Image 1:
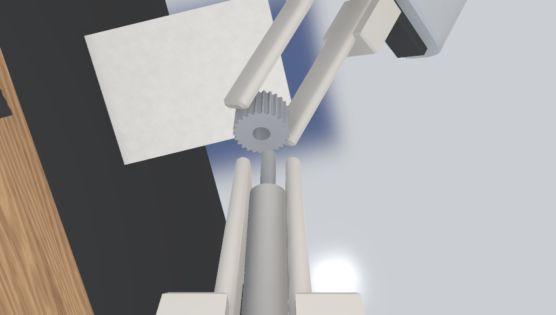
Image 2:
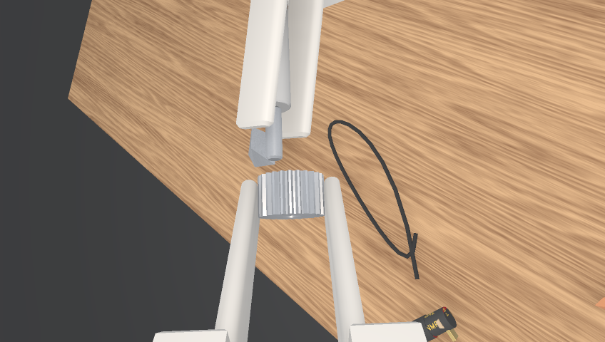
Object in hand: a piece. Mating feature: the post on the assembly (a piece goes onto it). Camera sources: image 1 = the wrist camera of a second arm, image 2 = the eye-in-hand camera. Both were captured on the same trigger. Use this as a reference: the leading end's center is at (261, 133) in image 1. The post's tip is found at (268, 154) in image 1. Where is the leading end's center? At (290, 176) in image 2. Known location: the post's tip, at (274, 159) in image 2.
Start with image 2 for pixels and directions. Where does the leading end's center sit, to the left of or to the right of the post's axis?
right

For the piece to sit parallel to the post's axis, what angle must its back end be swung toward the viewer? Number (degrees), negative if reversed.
0

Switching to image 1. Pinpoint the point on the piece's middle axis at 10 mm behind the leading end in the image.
(262, 119)

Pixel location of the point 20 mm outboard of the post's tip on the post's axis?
(269, 124)

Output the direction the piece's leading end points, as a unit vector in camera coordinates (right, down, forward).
[0.00, 0.73, -0.69]

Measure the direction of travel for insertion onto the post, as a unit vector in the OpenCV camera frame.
[0.00, 0.73, -0.69]

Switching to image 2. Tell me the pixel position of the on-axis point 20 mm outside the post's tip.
(275, 209)

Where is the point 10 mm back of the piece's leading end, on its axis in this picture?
(291, 202)

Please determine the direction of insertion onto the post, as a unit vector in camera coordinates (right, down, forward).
[-0.04, -0.98, 0.22]

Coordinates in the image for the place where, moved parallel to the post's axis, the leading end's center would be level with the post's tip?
(290, 158)

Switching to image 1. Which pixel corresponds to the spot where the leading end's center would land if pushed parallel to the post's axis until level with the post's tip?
(260, 145)

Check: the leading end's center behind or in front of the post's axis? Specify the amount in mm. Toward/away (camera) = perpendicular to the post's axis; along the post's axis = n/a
5.2 mm in front

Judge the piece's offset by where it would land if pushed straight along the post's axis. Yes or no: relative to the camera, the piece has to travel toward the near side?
No
